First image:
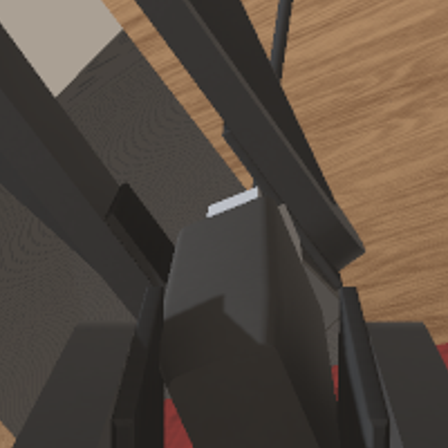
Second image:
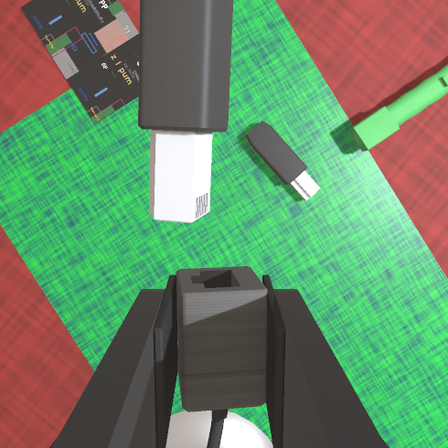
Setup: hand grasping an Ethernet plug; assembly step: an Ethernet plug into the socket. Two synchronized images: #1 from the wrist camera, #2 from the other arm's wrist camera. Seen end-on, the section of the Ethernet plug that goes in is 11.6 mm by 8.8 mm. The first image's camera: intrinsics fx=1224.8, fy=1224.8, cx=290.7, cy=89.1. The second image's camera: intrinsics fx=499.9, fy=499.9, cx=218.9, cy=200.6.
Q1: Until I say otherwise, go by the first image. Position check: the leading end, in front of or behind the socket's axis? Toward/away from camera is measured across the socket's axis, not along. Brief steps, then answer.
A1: The first image: leading end at [251, 237], socket at [264, 306]
The second image: leading end at [183, 216], socket at [218, 278]
Let g be the gap along the axis, d the offset away from the first image's camera, and s the offset to the right in the first image
s ≈ -0.5 mm
In the first image it looks -8.7 mm out along the axis: 0.32 g + 0.95 d = -8.7
In the second image it looks 10.8 mm out along the axis: 0.96 g + 0.26 d + 0.13 s = 10.8
Solving: g = 15.2 mm, d = -14.3 mm
Answer: In front
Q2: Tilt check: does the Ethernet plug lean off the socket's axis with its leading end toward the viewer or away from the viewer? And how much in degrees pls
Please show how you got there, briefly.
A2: If it were straight, the Ethernet plug would be seen about 15° from end-on
It's seen about 16° from end-on
Its rear end leans 16 - 15 = 1° away from the viewer, so its leading end points toward the viewer
Answer: 1 degree toward
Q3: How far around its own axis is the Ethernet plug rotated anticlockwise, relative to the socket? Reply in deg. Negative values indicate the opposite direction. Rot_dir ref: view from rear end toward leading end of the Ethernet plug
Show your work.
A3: Across its leading end, its midline runs from [218, 250] to [283, 224]
Matched to the socket, that would run from [225, 260] to [276, 213]
So it's rolled about 21° clockwise
Answer: -21
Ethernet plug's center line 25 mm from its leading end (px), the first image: [250, 305]
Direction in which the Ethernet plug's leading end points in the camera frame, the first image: [-0.03, -0.17, 0.99]
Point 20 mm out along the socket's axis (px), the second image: [218, 181]
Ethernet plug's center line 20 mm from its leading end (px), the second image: [186, 100]
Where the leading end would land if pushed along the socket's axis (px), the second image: [184, 299]
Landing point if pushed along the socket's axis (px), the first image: [247, 208]
